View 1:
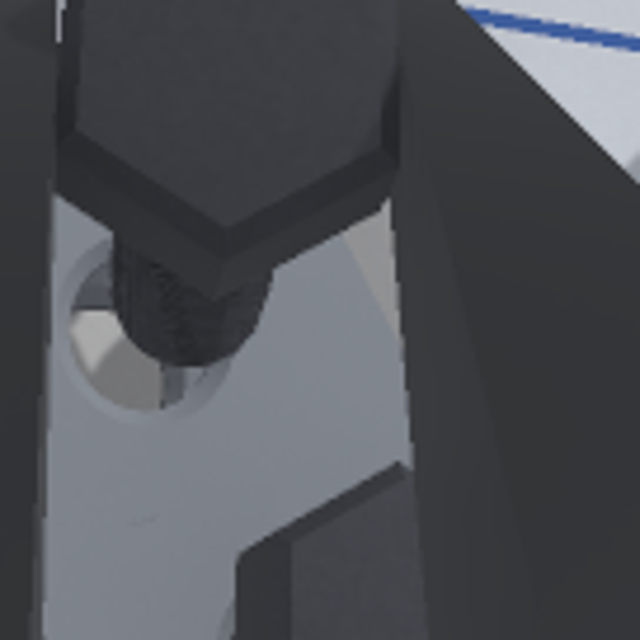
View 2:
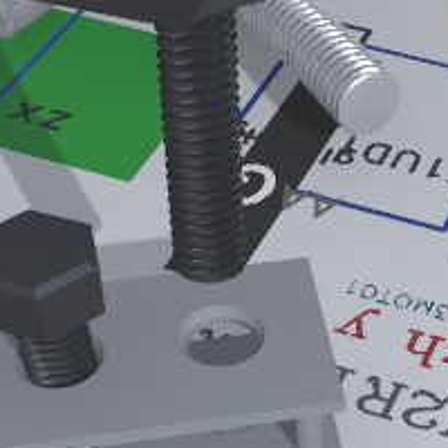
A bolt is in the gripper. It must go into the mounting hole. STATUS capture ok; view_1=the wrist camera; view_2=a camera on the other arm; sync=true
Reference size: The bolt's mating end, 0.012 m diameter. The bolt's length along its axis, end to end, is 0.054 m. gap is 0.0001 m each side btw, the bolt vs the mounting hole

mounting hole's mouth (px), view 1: (145,326)
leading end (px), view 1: (186,287)
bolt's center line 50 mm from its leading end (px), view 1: (225,76)
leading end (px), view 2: (209,266)
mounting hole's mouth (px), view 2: (221,335)
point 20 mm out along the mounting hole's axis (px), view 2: (210,244)
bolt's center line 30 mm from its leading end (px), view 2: (199,87)
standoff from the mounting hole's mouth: 15 mm
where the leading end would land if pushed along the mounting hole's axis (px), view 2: (217,333)
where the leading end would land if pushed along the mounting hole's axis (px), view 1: (142,335)
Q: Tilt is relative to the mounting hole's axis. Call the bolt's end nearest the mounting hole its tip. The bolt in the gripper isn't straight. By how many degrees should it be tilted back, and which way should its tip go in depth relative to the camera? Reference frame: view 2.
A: 11.0°, tip away from the camera
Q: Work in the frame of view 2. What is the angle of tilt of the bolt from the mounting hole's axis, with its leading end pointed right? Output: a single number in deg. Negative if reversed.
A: -3.2
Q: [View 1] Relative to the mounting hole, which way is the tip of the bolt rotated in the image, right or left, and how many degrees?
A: Right, 11.4 degrees
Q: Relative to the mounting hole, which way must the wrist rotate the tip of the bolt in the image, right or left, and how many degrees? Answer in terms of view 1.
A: Left, 11.4 degrees
